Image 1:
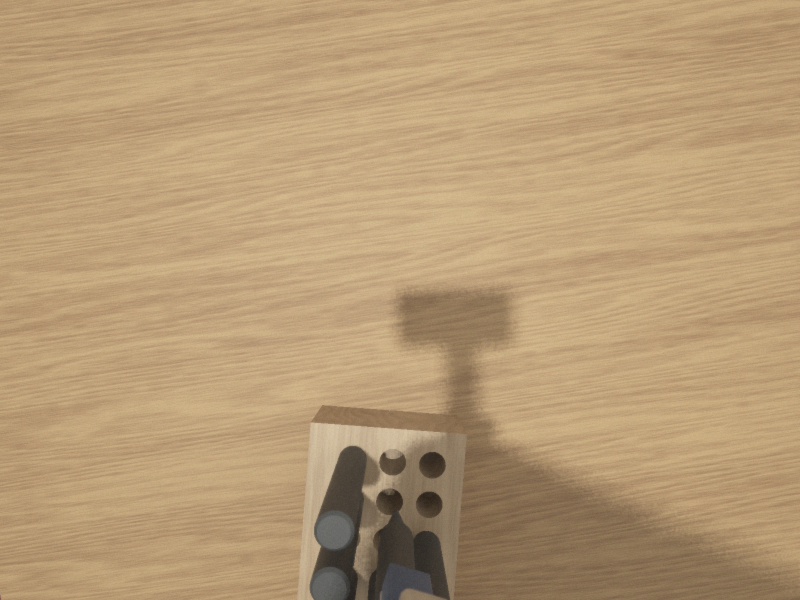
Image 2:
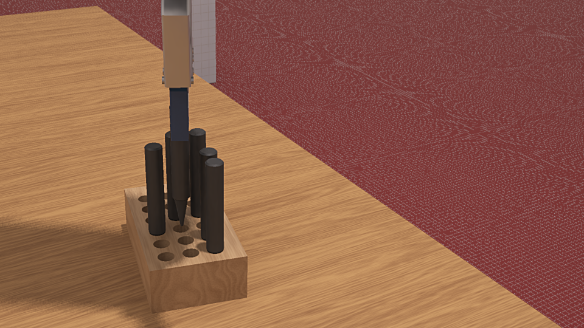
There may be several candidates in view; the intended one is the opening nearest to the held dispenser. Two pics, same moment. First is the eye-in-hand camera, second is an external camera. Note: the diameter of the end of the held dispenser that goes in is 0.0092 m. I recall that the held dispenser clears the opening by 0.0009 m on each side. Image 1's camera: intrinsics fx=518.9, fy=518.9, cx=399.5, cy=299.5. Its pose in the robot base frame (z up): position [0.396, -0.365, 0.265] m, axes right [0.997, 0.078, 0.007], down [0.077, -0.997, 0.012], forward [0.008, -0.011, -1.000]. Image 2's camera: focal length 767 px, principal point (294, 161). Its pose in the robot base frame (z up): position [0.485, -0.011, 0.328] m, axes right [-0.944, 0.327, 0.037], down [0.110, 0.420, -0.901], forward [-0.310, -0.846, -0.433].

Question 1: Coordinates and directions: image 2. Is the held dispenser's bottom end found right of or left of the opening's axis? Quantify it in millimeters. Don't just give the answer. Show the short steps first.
Tip at (181, 225), opening at (185, 240)
Gap along the axis ≈ 12.9 mm
Pushed straight in, it lands at (182, 242)
Its miss has a component of 3.4 px left
Scale that way ≈ 1.51 px/mm
Offset = 3.4 / 1.51 = 2.3 mm
Answer: 2.3 mm left
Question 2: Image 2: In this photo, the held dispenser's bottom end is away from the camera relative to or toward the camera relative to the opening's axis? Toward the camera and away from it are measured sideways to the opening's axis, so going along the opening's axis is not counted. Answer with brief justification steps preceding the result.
Image 2: tip at (181, 225), opening at (185, 240)
Image 1: tip at (396, 511), opening at (389, 501)
Let g be the gap along the axis, d the offset away from image 2's camera, and s the offset to the right in image 2
s ≈ -2.2 mm
In image 2 it looks 9.9 mm out along the axis: 0.85 g + 0.52 d = 9.9
In image 1 it looks 3.5 mm out along the axis: 0.37 g + 0.9 d - 0.22 s = 3.5
Solving: g = 12.8 mm, d = -1.9 mm
Answer: Toward
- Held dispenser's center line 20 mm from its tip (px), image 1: (396, 535)
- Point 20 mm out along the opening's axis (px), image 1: (388, 523)
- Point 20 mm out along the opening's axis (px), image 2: (185, 214)
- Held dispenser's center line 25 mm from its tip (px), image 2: (181, 192)
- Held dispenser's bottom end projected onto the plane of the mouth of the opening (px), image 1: (396, 498)
